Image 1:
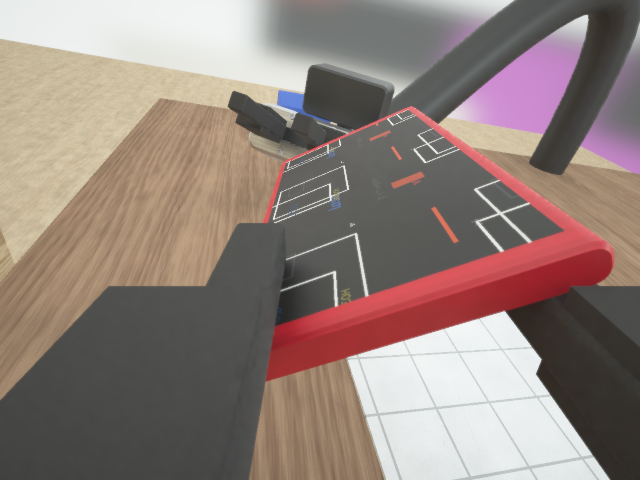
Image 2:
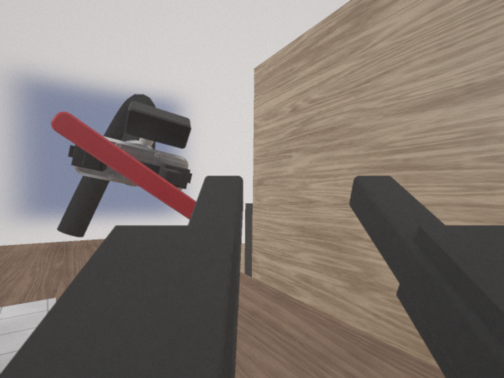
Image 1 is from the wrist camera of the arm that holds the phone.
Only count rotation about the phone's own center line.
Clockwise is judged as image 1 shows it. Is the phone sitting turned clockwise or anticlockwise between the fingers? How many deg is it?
23.5° anticlockwise
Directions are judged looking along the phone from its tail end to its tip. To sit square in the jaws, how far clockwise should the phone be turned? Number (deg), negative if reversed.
23.5
